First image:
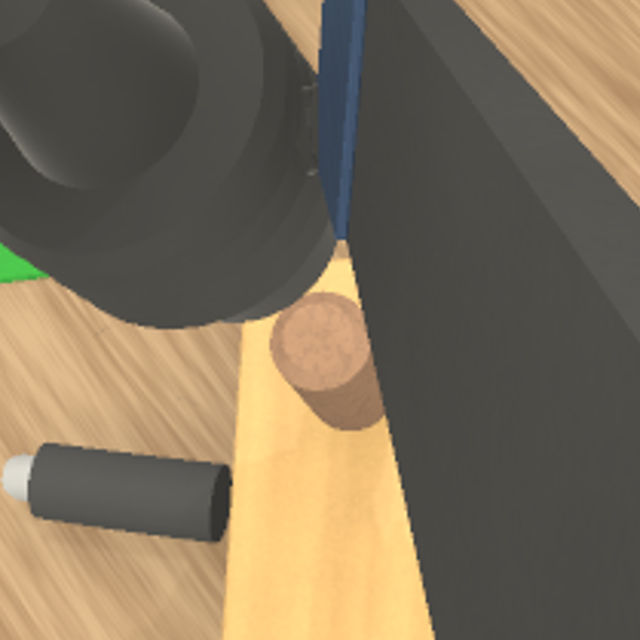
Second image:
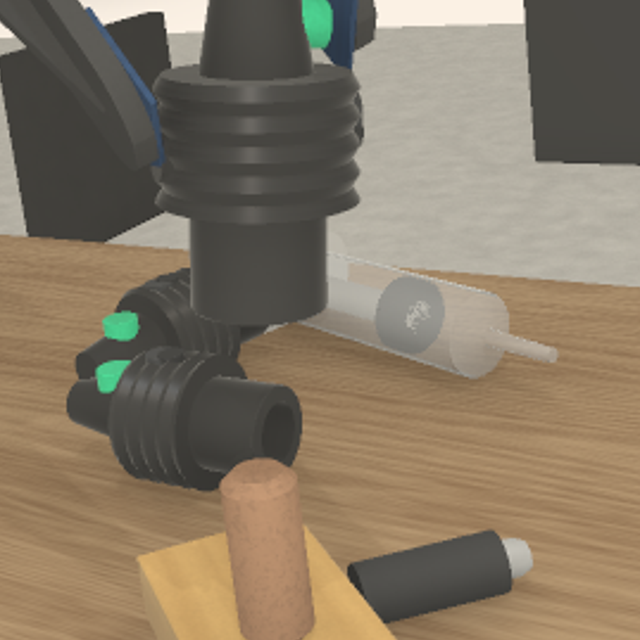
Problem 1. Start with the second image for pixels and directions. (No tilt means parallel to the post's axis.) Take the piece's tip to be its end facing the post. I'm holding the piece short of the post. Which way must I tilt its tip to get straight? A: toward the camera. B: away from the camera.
B
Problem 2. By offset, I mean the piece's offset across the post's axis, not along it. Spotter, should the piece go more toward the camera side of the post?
No
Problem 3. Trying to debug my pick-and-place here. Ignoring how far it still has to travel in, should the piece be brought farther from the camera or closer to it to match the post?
Farther
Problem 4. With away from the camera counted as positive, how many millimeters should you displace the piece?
3.3 mm
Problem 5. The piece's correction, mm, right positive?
-3.8 mm
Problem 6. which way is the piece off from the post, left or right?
right
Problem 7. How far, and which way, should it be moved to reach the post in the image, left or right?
3.8 mm left
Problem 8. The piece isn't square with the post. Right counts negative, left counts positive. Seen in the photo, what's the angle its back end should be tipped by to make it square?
6°
